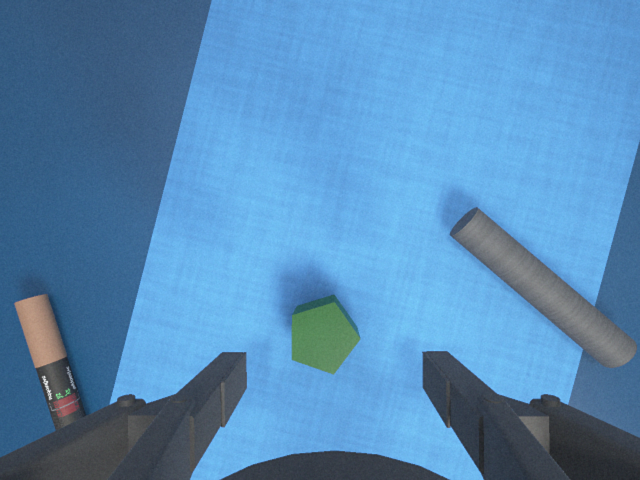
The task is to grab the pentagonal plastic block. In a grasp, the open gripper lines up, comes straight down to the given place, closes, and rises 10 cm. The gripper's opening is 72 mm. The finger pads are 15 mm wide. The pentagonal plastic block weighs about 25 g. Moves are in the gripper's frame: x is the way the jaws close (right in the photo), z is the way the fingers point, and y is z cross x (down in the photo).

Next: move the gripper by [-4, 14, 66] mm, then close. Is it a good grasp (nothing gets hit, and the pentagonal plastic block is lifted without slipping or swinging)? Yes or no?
Yes
